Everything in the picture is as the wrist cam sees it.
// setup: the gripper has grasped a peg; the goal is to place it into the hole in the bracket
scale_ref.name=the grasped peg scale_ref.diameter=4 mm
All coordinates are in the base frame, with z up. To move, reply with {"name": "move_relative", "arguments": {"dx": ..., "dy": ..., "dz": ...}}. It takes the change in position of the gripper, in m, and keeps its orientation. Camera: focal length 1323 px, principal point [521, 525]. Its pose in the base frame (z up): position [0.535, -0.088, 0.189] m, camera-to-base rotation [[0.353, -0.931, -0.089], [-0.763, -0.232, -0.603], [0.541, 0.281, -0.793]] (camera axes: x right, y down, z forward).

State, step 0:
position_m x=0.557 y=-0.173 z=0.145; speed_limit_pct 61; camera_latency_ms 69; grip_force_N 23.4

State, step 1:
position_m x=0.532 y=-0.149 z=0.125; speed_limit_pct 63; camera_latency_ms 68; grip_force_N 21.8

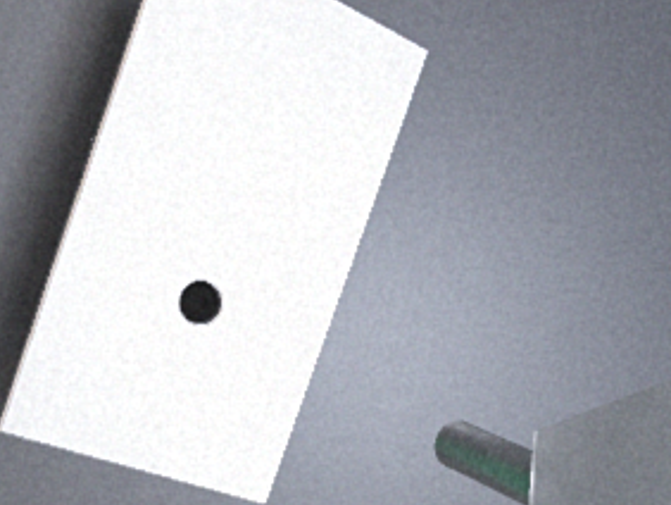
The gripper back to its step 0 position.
{"name": "move_relative", "arguments": {"dx": 0.025, "dy": -0.024, "dz": 0.020}}
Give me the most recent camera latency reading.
68 ms
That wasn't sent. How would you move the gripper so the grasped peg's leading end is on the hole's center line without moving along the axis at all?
{"name": "move_relative", "arguments": {"dx": 0.002, "dy": -0.002, "dz": 0.000}}
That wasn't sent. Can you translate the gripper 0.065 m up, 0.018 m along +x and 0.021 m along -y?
{"name": "move_relative", "arguments": {"dx": 0.018, "dy": -0.021, "dz": 0.065}}
